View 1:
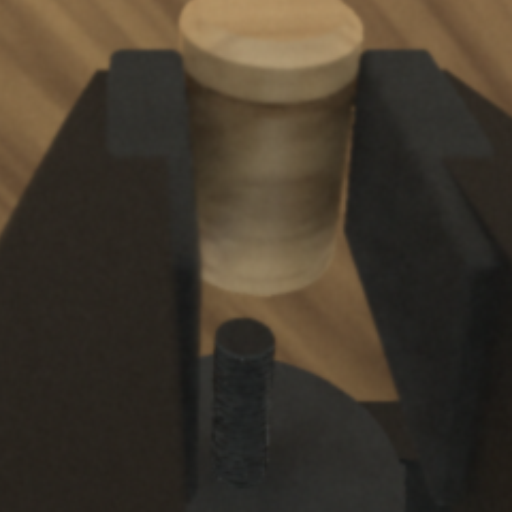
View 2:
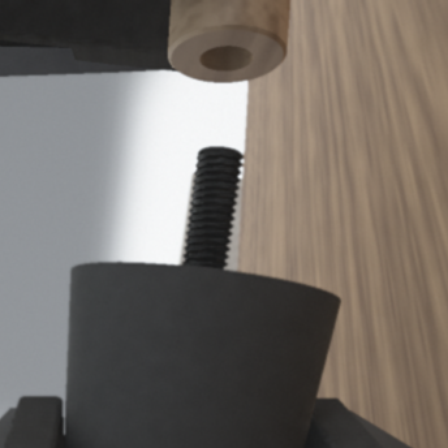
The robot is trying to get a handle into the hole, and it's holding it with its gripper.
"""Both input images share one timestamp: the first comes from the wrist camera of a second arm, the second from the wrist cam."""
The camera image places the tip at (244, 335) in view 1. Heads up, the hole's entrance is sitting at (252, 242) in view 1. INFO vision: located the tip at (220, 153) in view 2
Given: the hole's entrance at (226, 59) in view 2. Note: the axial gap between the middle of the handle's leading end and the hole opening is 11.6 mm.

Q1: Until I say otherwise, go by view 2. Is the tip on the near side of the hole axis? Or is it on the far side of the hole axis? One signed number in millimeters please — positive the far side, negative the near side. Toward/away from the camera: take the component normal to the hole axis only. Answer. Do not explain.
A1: 0.0
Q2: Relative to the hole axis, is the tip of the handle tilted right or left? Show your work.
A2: Tip at (220, 153)
30 mm back along its center line: (186, 388)
If it were straight, that would be at (204, 390)
The difference has a component of 17.7 px left
At about 7.85 px/mm, that's 17.7 / 7.85 = 2.3 mm
Its rear end leans asin(2.3 / 30) = 4° that way, so its tip points right
=> Right
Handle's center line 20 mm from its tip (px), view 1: (237, 487)
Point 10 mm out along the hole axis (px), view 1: (246, 324)
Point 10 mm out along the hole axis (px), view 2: (220, 140)
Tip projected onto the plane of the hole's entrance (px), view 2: (226, 59)
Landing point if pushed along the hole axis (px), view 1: (252, 241)
